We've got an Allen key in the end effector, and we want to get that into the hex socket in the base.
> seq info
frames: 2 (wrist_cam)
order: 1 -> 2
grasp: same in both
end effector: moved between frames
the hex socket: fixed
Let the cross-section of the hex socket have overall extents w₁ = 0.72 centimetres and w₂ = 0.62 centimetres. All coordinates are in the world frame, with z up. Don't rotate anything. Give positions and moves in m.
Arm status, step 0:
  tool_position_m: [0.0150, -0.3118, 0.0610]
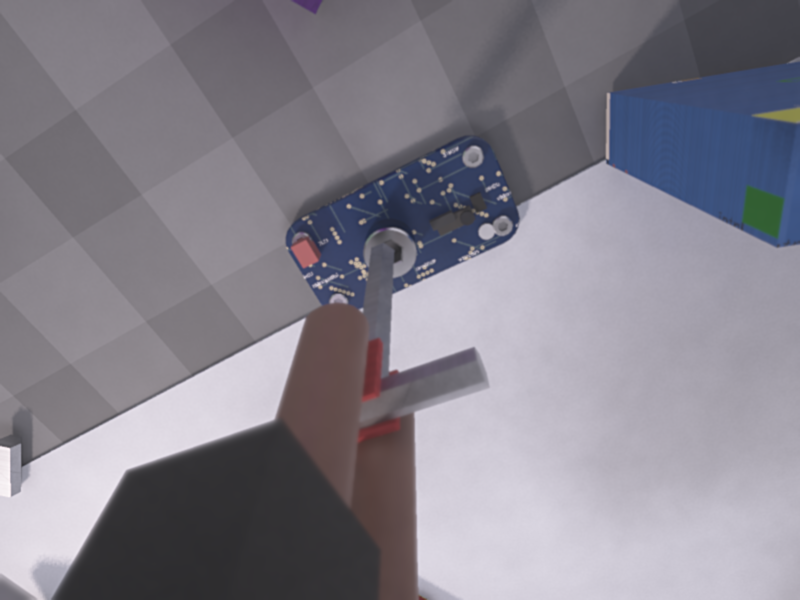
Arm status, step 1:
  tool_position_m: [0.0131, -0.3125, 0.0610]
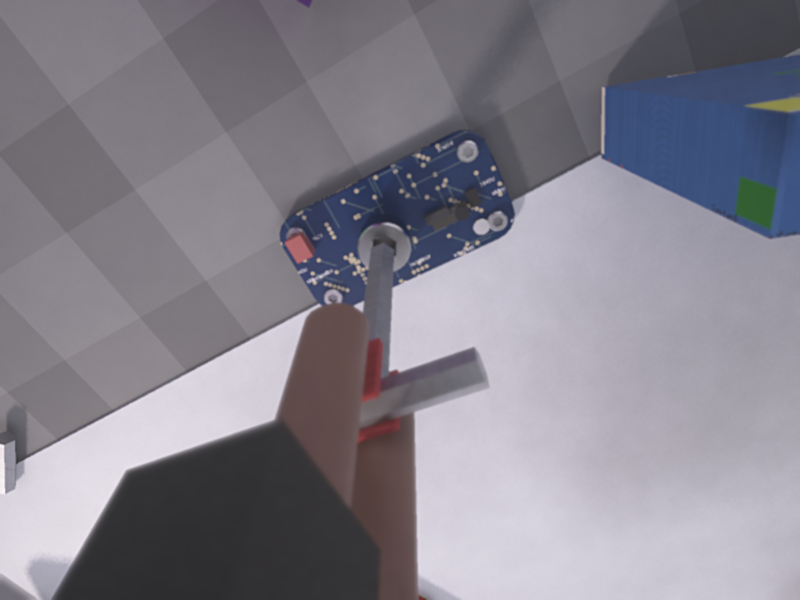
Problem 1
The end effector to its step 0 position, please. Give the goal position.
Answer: [0.0150, -0.3118, 0.0610]
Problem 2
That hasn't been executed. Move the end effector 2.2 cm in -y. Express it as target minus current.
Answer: [0.0000, -0.0220, 0.0000]
